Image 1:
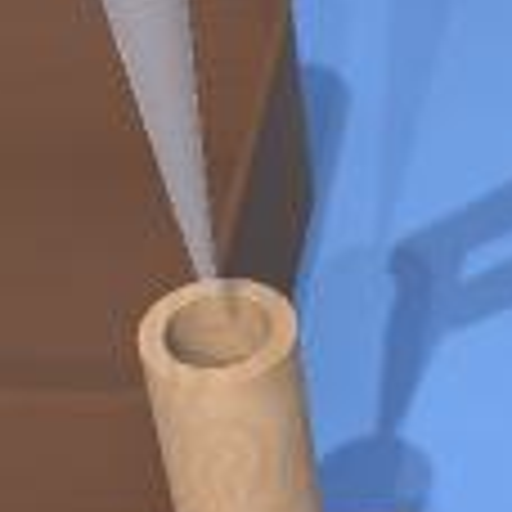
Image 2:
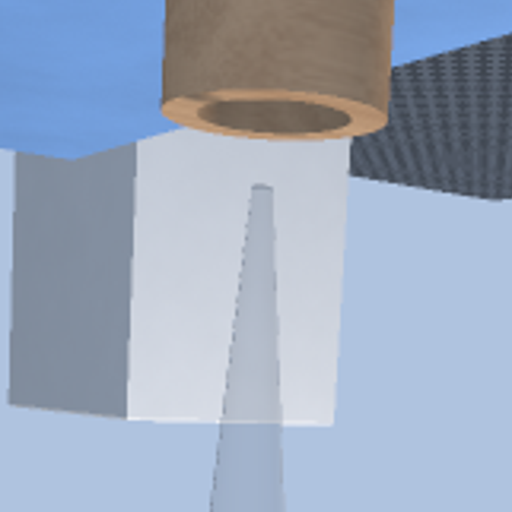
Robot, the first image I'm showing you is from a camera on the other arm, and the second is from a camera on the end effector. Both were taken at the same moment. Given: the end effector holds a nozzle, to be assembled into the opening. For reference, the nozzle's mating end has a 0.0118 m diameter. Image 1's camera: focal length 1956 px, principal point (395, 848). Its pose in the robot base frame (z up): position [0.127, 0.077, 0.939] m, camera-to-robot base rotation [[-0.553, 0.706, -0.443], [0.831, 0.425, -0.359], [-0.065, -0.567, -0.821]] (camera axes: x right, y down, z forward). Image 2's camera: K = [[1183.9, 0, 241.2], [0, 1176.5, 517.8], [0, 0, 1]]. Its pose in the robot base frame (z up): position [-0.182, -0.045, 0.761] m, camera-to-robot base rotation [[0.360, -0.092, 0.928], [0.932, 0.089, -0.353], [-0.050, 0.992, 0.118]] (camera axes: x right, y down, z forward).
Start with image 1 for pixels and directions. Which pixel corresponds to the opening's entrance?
(217, 331)
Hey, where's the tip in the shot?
(209, 288)
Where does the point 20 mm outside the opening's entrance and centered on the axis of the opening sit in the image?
(198, 226)
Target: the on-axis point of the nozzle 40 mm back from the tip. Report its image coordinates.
(159, 62)
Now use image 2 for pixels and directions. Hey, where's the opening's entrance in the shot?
(273, 117)
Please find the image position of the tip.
(262, 186)
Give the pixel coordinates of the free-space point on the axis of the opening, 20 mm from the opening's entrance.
(264, 296)
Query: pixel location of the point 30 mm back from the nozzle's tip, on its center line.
(250, 448)
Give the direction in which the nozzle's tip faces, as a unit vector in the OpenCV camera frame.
[0.05, -0.99, -0.16]
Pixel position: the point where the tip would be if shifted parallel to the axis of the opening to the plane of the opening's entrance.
(266, 116)
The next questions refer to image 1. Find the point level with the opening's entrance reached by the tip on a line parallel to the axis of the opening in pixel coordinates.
(216, 327)
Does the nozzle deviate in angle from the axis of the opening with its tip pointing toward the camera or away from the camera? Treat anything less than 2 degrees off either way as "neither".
neither
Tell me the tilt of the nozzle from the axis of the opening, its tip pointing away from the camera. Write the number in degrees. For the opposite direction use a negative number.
1
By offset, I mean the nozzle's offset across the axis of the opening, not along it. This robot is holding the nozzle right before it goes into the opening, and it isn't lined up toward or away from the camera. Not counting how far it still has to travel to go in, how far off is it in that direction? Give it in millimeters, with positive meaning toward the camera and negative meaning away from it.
-1.0 mm
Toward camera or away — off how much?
1.0 mm away from the camera.
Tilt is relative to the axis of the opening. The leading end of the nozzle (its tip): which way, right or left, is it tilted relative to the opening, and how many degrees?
Right, 2°
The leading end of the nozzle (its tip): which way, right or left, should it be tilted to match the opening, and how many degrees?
Left, 2°
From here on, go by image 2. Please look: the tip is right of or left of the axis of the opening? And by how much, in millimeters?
left, 0.9 mm
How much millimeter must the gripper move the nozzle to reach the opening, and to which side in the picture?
0.9 mm to the right
